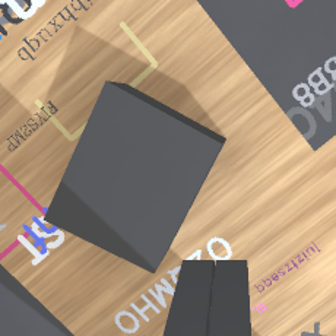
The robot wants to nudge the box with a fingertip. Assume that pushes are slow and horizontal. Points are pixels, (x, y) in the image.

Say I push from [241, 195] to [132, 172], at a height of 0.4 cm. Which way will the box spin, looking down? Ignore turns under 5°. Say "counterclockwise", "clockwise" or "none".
none
